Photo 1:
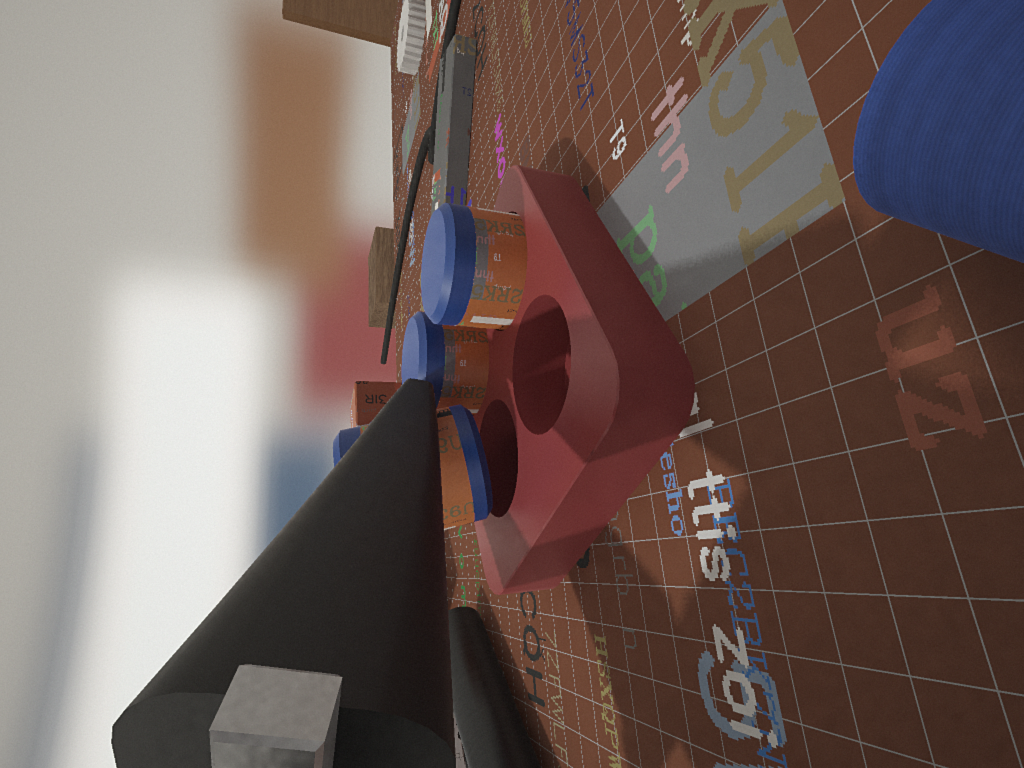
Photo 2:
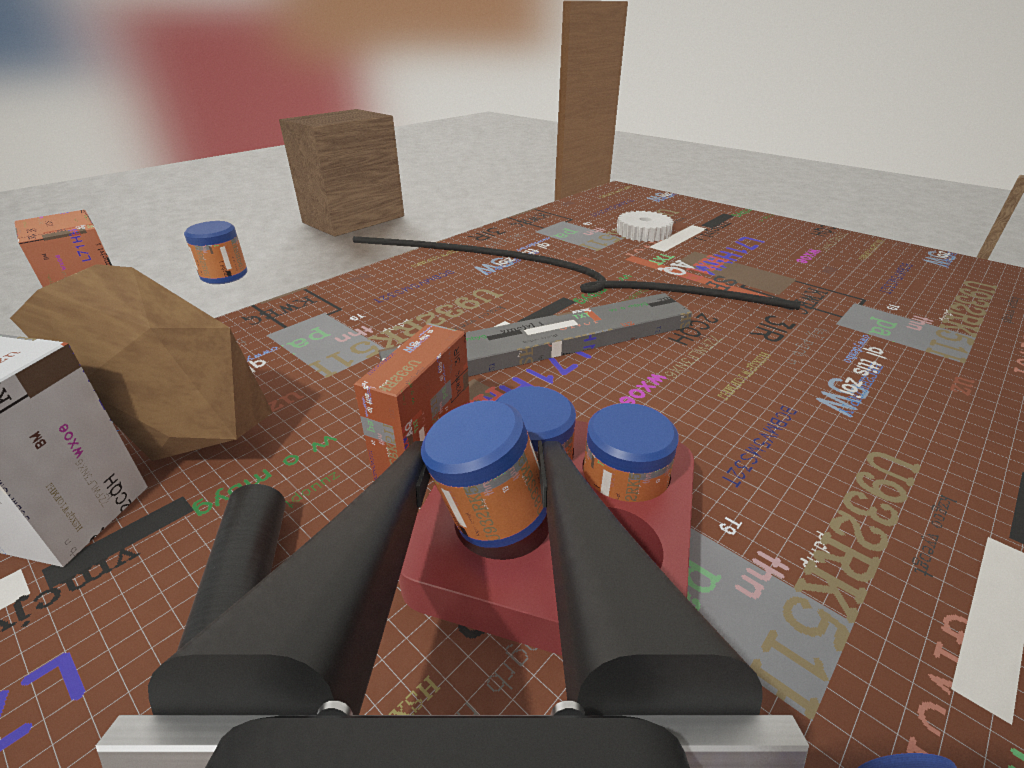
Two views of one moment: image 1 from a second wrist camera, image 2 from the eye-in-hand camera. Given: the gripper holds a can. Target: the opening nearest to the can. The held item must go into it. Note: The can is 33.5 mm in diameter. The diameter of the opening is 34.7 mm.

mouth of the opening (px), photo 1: [496, 457]
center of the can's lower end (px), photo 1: [478, 459]
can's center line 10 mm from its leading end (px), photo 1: [445, 467]
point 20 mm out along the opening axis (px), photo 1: [429, 458]
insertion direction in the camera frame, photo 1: [0.93, 0.04, 0.37]
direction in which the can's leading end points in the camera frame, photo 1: [0.96, -0.20, 0.22]
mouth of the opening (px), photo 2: [502, 519]
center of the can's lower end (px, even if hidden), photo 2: [504, 511]
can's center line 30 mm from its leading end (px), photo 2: [477, 448]
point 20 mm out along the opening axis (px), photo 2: [502, 478]
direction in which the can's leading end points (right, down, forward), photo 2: [0.28, 0.79, 0.54]
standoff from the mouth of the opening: 6 mm
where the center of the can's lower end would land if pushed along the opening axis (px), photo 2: [504, 522]
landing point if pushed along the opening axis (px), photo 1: [498, 459]

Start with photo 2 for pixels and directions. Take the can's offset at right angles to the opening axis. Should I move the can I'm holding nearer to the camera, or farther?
I should move it farther.

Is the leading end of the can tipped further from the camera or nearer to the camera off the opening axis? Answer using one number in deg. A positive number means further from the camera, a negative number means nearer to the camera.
-1

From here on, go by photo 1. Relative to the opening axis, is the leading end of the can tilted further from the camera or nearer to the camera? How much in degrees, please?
nearer, 11°

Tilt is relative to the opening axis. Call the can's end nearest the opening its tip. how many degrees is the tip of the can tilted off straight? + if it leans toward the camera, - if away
+11°
